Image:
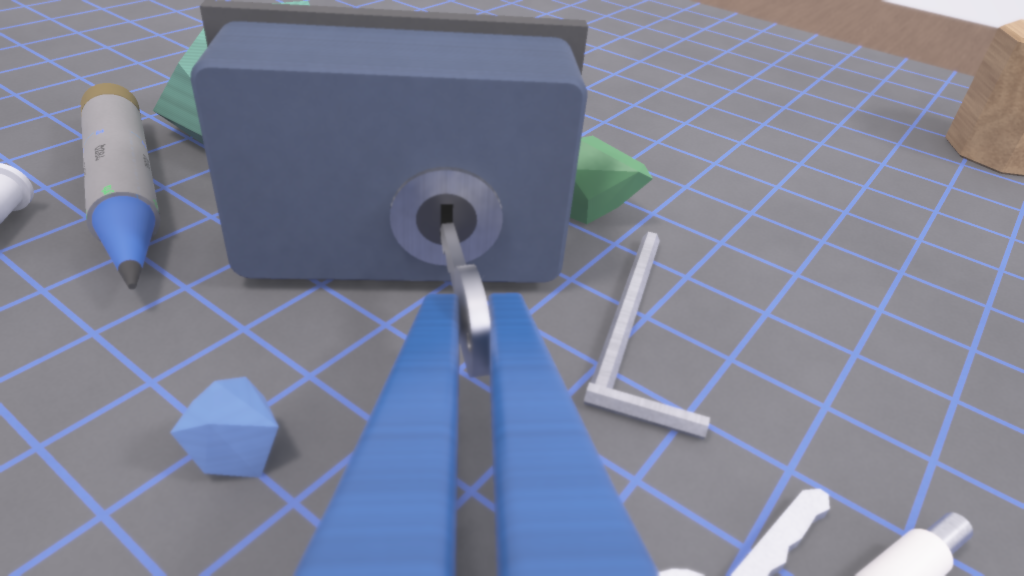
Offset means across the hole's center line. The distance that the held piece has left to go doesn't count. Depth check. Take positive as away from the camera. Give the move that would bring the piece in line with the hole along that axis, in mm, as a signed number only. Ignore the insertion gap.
-2
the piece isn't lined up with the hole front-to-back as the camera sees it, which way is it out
back, away from the camera
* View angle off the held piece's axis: 34 deg
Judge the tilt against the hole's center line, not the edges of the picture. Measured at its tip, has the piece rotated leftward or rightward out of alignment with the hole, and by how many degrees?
Leftward, 9°
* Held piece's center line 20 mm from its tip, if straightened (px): [446, 283]
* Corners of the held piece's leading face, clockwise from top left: [440, 228], [451, 227], [451, 236], [441, 237]
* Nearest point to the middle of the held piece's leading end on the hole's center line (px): [446, 224]
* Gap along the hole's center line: 2 mm
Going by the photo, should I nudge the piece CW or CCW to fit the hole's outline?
Nudge it 3° CW.
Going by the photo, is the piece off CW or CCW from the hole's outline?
It's off 3° CCW.
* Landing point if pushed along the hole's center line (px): [446, 228]
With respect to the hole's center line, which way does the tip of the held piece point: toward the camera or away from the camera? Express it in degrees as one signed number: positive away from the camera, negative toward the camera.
1
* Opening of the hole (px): [446, 220]
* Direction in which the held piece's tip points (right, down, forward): [-0.23, -0.60, 0.77]
